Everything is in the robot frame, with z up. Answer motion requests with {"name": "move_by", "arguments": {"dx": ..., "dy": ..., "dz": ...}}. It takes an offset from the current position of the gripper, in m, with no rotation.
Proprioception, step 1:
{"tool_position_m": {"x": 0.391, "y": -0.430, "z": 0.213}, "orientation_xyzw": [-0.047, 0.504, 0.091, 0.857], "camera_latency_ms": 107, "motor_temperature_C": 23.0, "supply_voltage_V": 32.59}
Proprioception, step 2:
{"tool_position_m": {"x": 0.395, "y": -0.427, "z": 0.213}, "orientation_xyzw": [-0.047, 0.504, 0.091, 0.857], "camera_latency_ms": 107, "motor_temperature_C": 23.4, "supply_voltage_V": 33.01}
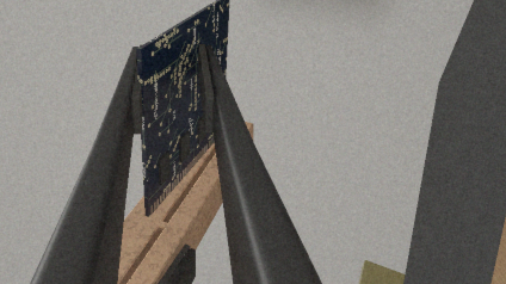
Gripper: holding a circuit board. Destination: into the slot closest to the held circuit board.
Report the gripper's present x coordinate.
0.395
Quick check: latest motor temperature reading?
23.4 C
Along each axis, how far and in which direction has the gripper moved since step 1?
{"x": 0.004, "y": 0.003, "z": 0.000}
